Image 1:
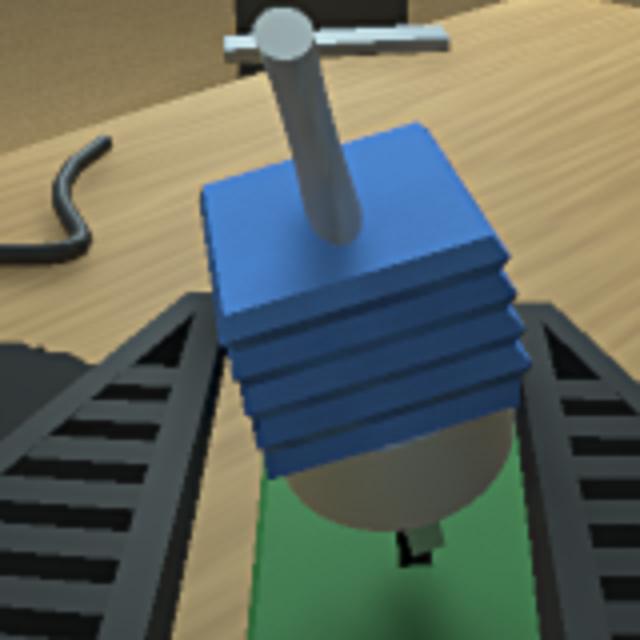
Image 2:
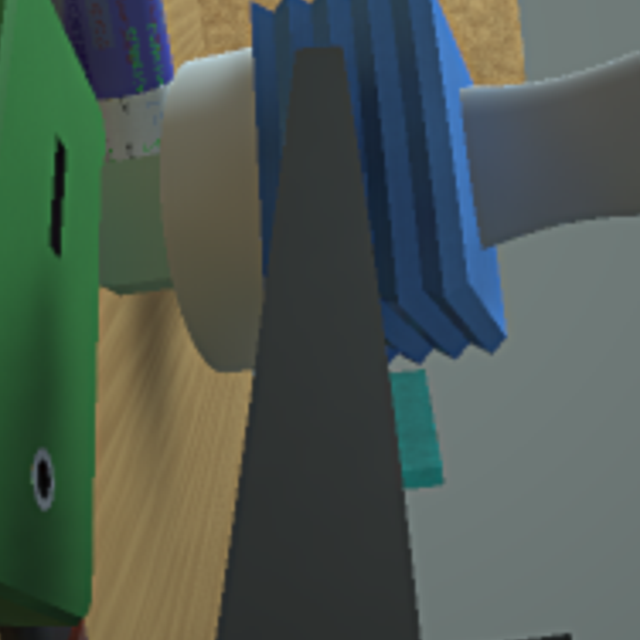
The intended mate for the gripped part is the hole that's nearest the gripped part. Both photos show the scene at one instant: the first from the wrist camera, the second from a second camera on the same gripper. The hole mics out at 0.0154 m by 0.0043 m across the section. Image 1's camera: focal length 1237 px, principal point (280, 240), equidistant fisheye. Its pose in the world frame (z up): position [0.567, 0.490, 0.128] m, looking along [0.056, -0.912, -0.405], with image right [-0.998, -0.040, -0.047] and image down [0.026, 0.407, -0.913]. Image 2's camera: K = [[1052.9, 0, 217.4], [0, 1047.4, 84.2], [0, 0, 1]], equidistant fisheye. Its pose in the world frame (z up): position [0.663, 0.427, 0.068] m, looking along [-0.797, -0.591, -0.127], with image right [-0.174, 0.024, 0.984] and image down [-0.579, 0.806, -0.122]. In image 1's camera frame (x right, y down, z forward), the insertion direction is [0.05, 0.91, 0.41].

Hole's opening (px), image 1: (412, 528)
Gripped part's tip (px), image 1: (416, 513)
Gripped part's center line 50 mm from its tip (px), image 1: (313, 140)
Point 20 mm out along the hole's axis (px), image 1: (414, 394)
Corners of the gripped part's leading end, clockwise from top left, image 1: (390, 483), (419, 475), (445, 546), (413, 555)
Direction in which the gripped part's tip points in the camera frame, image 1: [0.26, 0.86, 0.44]
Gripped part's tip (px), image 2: (107, 229)
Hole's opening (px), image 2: (58, 196)
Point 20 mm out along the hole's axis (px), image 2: (223, 178)
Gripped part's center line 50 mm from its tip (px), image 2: (544, 152)
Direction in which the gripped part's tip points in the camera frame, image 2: [-0.92, 0.20, 0.33]
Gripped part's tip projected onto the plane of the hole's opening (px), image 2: (56, 234)
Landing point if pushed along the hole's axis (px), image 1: (416, 553)
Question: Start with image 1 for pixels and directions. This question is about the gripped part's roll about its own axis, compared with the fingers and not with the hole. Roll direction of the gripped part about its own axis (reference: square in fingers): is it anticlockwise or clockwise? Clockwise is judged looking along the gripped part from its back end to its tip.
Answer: Anticlockwise
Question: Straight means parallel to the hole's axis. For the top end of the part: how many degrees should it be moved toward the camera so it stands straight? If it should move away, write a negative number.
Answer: -4°
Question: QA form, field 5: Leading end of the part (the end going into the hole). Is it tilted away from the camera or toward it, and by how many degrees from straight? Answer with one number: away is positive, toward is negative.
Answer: 4°
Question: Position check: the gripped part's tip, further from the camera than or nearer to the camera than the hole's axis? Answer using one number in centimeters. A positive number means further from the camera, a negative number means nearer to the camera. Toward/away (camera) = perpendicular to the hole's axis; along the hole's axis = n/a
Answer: -0.5
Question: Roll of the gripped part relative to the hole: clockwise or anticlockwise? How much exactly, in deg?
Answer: Anticlockwise, 9°
